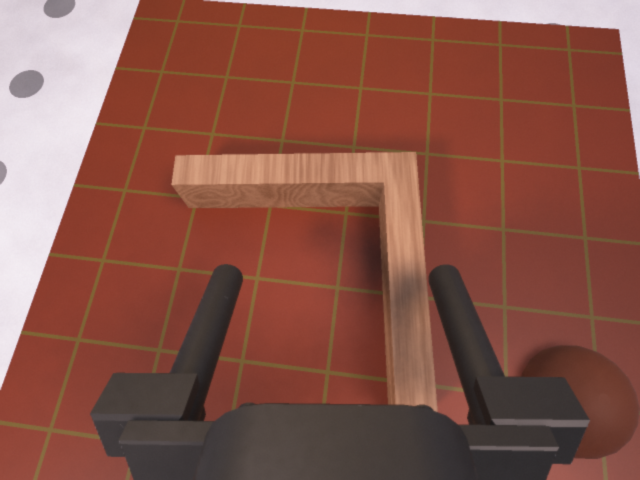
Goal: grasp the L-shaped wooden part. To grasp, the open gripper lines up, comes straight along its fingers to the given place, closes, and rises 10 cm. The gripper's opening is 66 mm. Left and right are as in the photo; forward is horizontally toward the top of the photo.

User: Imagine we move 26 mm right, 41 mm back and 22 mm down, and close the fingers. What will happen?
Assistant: It's held firmly, and lifts cleanly.
